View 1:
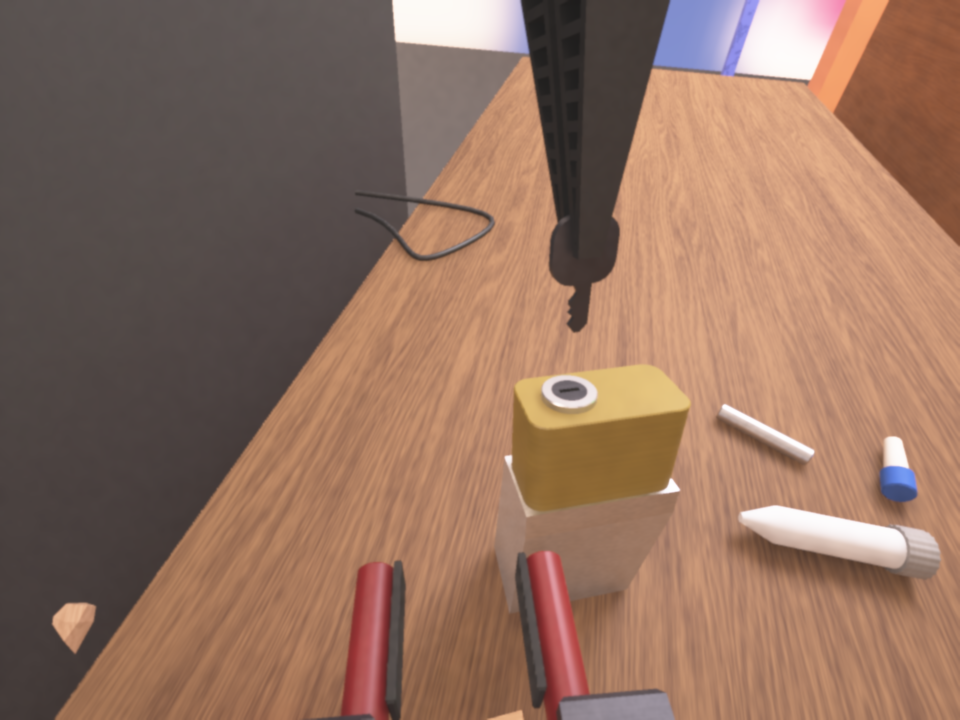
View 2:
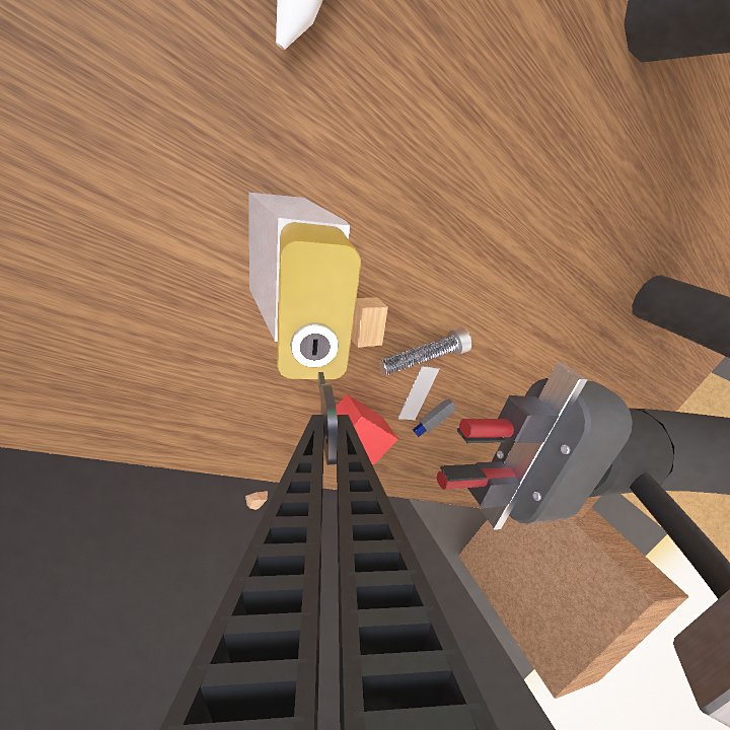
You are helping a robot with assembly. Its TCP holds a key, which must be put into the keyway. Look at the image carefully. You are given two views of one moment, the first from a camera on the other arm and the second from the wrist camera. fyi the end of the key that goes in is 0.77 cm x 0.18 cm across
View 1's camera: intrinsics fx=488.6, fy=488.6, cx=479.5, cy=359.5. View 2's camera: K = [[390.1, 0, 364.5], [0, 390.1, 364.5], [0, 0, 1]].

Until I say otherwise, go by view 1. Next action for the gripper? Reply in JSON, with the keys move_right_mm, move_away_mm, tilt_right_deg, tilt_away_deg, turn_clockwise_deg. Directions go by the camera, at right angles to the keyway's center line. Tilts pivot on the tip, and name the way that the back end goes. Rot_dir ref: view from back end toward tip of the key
{"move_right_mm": 0.1, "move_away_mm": -0.1, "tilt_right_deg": 0, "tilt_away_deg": 0, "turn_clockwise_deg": 5}
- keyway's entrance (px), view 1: [569, 390]
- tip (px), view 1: [575, 331]
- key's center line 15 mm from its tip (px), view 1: [579, 291]
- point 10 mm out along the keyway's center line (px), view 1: [571, 367]
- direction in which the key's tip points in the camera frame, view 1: [0.01, 0.85, 0.52]
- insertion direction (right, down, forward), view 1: [0.01, 0.85, 0.52]
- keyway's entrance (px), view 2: [315, 347]
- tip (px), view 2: [320, 376]
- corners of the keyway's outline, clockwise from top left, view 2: [313, 339], [318, 339], [316, 355], [312, 355]
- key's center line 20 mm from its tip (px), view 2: [325, 406]
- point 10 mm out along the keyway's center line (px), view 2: [317, 357]
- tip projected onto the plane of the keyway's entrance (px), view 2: [314, 347]
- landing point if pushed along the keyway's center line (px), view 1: [569, 390]
